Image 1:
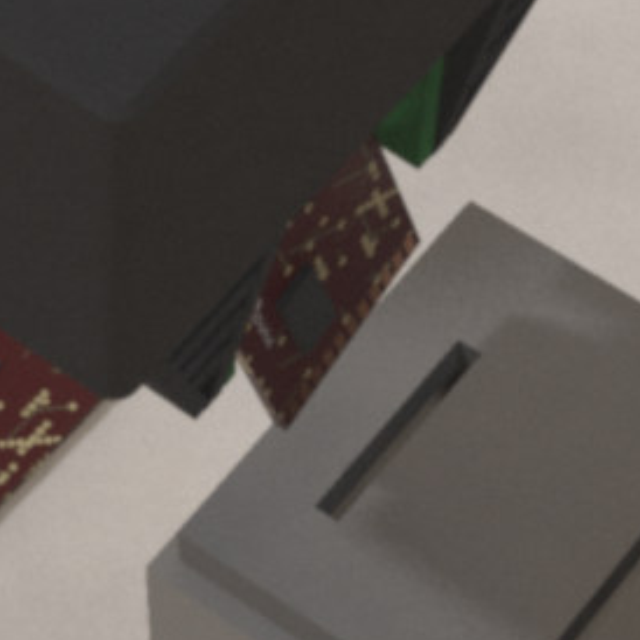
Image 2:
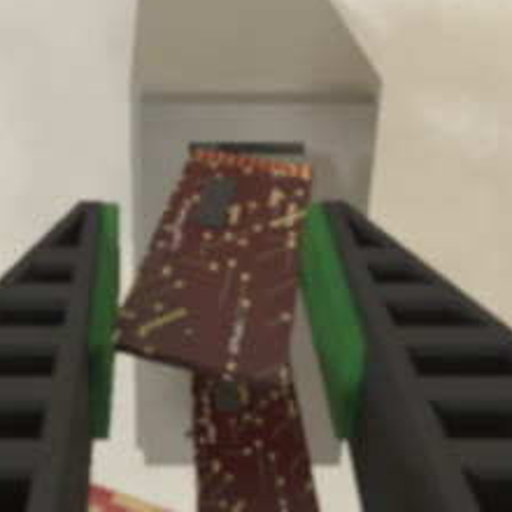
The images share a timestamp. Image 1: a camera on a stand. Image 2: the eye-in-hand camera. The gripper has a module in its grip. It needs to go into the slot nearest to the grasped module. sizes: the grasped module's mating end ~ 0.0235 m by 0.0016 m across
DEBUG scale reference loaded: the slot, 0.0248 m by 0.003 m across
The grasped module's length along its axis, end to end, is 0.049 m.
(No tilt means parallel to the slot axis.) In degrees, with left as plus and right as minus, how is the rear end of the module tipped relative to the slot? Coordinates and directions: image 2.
+16°

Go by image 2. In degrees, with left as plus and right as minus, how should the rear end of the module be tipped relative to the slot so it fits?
-16°

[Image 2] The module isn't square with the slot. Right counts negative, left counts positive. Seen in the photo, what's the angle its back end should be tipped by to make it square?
-16°

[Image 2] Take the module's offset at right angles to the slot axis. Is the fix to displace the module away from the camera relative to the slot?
Yes

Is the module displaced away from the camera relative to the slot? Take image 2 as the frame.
No

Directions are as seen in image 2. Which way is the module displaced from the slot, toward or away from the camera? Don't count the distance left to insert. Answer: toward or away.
toward

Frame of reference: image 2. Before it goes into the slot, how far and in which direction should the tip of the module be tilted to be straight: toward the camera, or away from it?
5° toward the camera

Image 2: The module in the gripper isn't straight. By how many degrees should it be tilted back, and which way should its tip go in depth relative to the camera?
5°, tip toward the camera

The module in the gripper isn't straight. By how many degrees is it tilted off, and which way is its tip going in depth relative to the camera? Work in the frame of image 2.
5°, tip away from the camera
